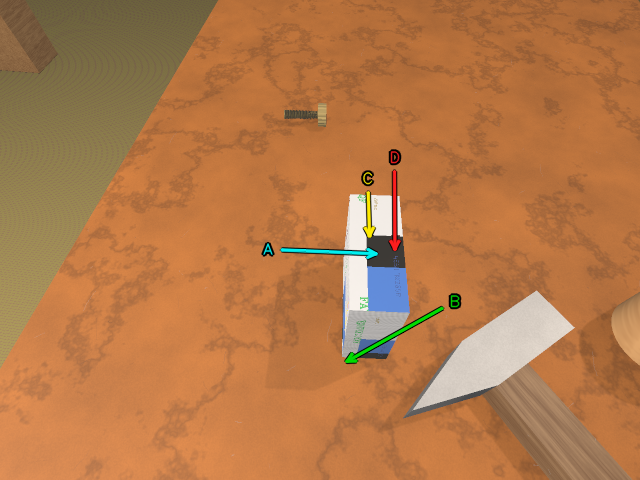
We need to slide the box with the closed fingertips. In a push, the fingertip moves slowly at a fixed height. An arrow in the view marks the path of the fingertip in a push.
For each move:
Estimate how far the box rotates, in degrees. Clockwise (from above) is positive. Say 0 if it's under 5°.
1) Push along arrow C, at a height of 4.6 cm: 0
